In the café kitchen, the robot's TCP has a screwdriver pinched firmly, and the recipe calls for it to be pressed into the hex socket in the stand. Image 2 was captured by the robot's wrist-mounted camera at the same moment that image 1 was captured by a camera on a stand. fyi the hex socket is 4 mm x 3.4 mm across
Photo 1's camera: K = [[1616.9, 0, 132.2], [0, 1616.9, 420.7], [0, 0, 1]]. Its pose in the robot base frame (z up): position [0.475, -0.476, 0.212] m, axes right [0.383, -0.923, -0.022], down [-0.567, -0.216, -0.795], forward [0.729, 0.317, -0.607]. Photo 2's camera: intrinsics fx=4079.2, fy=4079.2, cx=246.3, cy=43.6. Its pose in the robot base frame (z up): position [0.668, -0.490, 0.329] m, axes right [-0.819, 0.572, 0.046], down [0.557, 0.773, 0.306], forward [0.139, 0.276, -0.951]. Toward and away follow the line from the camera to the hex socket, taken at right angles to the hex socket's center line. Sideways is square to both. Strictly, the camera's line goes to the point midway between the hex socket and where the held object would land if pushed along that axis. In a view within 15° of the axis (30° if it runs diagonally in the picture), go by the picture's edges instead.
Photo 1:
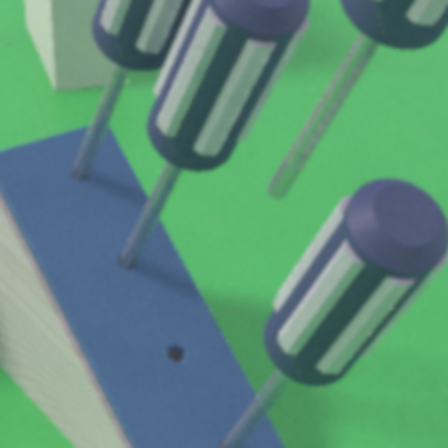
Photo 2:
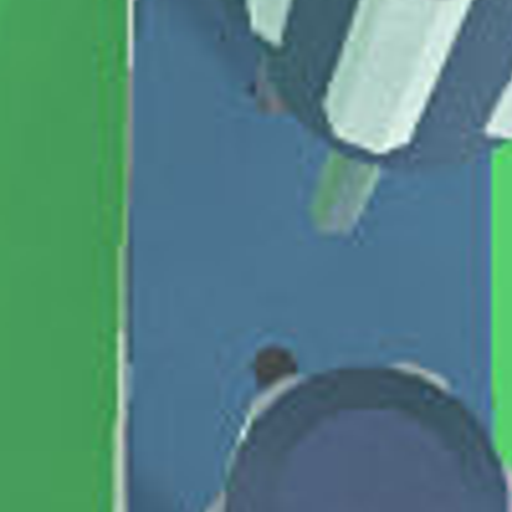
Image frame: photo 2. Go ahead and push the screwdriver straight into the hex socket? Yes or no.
Yes. It's lined up and straight, so slide it straight in.
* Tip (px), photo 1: (276, 192)
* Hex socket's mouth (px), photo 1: (177, 353)
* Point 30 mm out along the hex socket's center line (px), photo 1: (220, 282)
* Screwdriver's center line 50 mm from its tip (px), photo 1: (389, 7)
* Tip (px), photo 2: (334, 211)
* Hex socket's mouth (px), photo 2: (274, 365)
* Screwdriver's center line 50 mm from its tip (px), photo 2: (408, 26)
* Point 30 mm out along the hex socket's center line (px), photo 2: (300, 299)
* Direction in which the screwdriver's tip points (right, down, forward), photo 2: [-0.06, 0.24, 0.97]
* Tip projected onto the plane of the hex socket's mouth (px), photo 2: (274, 363)
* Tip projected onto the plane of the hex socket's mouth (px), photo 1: (177, 354)
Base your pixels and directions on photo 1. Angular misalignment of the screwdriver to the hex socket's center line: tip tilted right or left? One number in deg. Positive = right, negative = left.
0
